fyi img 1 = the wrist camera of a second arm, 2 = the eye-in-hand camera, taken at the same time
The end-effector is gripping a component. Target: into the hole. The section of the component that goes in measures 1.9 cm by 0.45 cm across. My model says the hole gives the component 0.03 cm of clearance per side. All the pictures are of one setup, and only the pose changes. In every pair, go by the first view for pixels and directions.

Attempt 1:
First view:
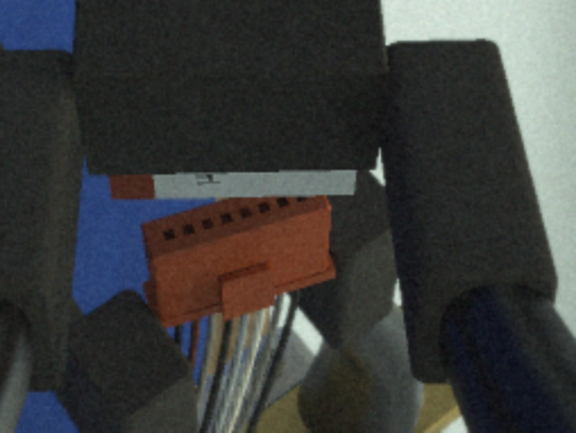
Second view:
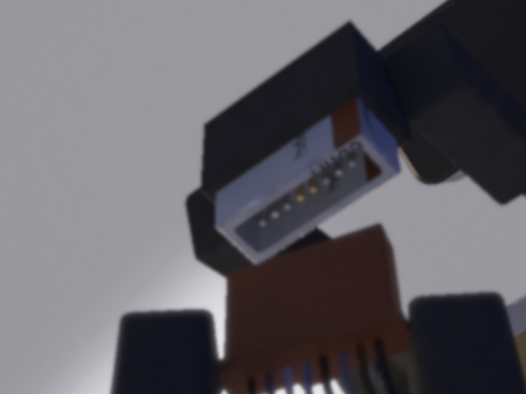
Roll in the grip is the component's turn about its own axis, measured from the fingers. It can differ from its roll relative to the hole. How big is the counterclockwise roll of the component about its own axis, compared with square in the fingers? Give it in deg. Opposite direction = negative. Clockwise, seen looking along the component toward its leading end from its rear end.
+20
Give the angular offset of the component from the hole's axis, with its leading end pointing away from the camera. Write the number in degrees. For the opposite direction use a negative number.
0
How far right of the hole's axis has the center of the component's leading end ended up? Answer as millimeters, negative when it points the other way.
+0.3
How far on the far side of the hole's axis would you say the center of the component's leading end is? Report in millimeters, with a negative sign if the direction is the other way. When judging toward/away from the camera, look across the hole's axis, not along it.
0.0
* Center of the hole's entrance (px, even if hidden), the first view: (231, 160)
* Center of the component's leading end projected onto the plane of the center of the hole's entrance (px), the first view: (234, 160)

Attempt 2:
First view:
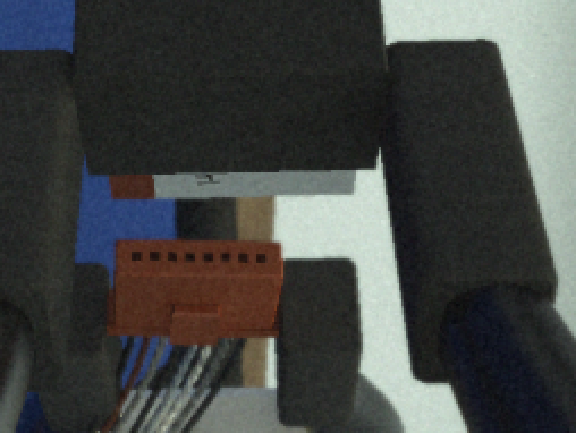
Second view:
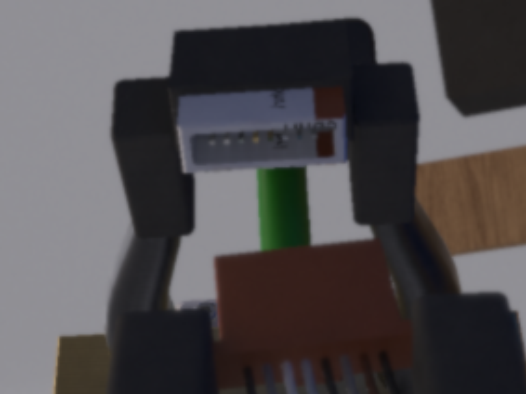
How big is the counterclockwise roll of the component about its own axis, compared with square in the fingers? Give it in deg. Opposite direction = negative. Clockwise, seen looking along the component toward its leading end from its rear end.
0
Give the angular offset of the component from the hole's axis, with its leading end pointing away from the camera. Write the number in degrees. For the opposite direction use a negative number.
0
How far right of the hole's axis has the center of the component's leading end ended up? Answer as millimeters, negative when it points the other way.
-3.9
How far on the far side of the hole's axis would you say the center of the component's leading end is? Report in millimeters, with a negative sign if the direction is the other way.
+4.2
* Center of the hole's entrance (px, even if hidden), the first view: (231, 160)
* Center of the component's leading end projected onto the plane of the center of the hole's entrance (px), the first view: (189, 124)

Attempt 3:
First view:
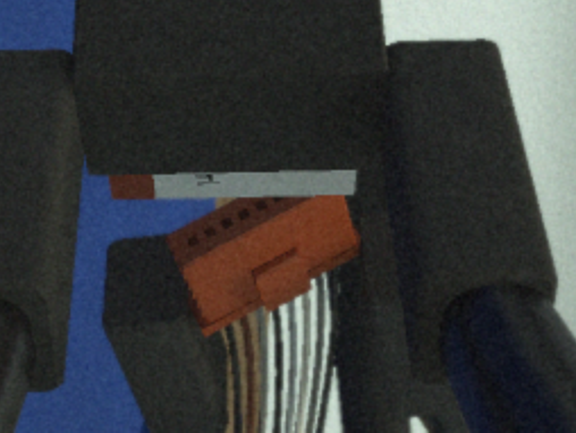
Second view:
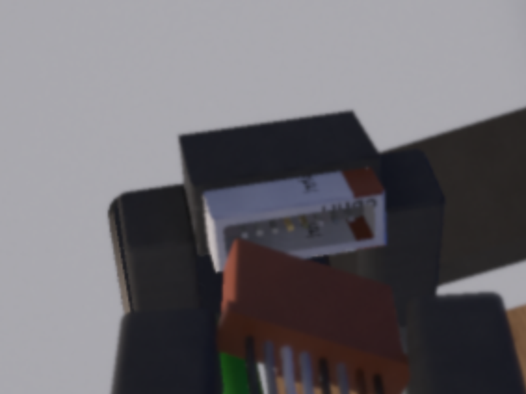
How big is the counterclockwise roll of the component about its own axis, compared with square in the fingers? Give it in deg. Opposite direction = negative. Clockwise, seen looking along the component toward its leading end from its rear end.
-24
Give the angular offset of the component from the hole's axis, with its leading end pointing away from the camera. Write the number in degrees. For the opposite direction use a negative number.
0
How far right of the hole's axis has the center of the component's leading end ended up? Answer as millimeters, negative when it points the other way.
+2.0
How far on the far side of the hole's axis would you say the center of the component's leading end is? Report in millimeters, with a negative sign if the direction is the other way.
+3.0
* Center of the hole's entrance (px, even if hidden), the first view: (231, 160)
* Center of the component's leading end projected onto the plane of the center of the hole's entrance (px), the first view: (252, 132)

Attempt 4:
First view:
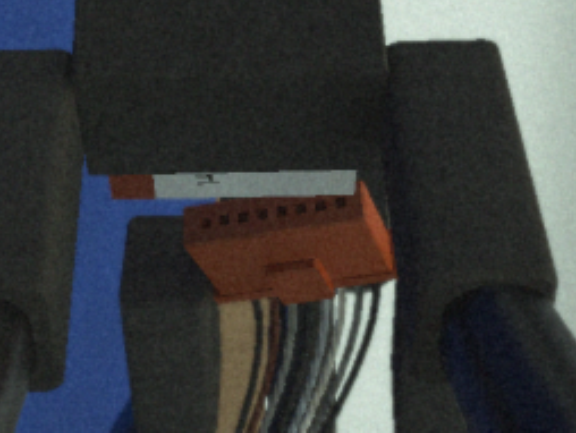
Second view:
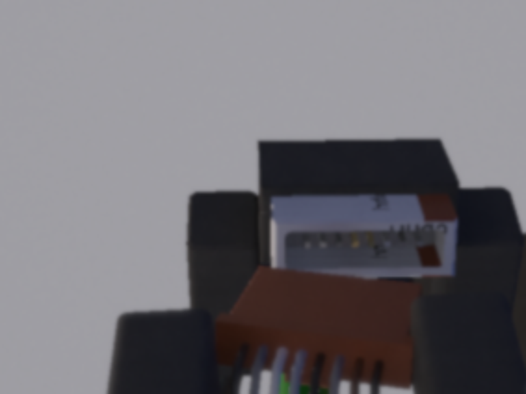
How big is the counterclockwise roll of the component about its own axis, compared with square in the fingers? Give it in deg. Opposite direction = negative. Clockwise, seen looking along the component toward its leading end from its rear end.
-5
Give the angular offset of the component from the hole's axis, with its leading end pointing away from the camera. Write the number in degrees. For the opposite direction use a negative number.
-4
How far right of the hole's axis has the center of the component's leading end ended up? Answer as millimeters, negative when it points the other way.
+3.9
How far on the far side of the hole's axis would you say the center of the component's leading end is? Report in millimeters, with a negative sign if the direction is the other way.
0.0
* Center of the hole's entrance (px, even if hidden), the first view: (231, 160)
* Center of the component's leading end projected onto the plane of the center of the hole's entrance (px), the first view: (272, 161)

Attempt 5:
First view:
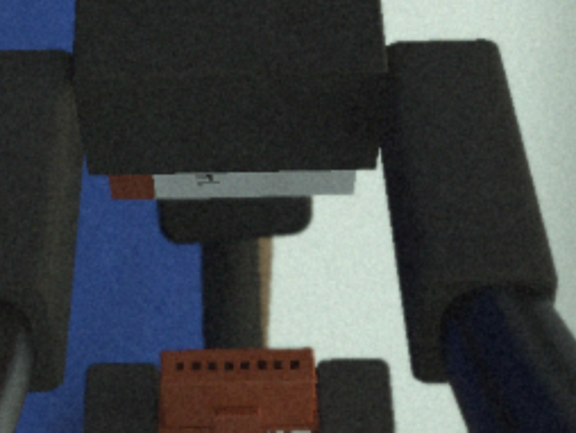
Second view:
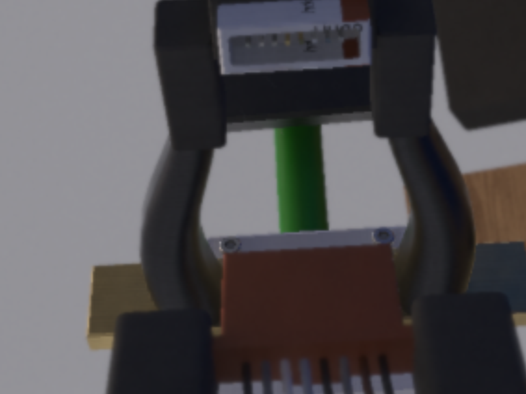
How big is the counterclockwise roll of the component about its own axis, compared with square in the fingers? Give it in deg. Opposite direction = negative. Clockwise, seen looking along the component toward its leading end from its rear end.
0
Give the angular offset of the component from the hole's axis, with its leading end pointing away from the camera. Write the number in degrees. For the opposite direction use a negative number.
0
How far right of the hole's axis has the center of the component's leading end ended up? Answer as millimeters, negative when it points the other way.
0.0
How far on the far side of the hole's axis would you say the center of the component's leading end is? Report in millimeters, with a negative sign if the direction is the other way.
0.0
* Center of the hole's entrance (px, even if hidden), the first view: (231, 160)
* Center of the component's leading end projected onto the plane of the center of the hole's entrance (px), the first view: (231, 160)
